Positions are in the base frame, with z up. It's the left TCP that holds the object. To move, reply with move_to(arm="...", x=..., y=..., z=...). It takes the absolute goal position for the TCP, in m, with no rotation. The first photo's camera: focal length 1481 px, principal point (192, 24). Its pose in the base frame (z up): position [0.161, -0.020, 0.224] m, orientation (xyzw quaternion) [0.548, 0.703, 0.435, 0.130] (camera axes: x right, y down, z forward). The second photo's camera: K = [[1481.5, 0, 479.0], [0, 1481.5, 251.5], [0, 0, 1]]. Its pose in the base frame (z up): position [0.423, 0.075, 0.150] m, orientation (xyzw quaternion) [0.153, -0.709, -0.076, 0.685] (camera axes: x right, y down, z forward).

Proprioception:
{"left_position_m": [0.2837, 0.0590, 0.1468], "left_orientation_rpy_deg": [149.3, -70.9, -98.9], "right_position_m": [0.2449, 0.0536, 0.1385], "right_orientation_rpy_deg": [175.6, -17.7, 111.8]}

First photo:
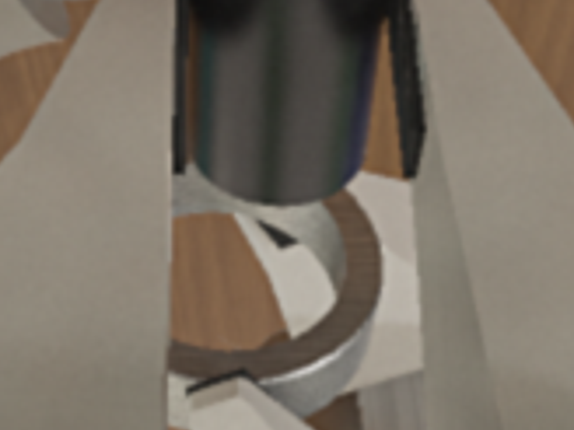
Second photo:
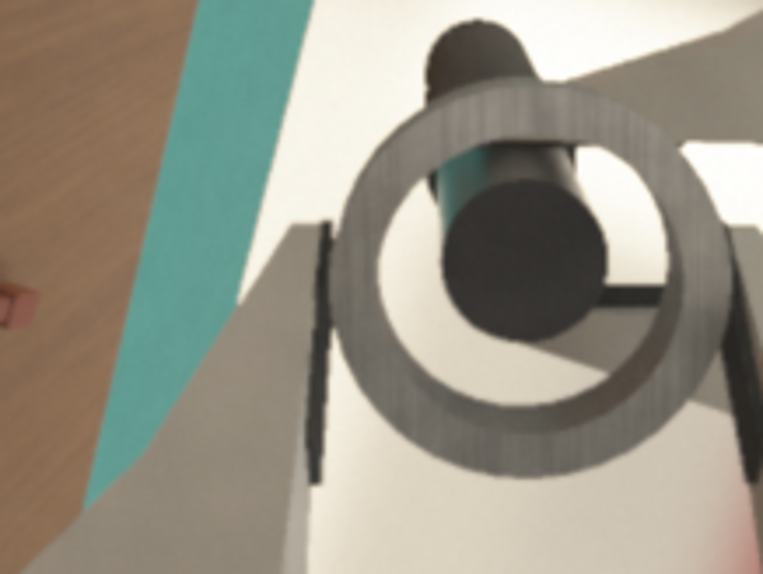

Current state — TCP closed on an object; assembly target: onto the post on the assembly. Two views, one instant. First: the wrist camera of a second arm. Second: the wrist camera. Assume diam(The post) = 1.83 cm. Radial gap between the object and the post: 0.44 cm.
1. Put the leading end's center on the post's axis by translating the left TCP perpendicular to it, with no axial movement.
move_to(arm="left", x=0.2820, y=0.0627, z=0.1495)

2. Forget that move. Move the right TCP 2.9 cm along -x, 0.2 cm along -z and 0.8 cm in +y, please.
move_to(arm="right", x=0.2159, y=0.0616, z=0.1365)
